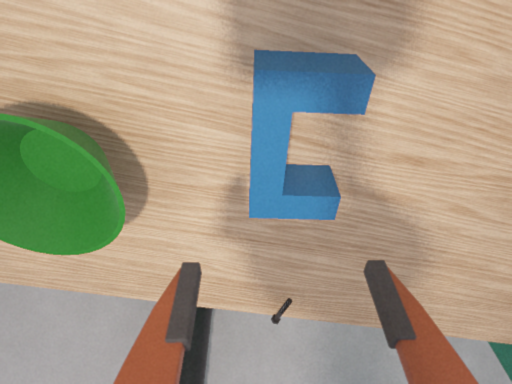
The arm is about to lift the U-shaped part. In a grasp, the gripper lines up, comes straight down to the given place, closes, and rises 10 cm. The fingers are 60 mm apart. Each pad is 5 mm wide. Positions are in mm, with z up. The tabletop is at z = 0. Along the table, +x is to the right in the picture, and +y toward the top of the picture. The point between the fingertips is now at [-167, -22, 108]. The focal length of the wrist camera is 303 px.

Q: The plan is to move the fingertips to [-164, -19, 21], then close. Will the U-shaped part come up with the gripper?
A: Yes.
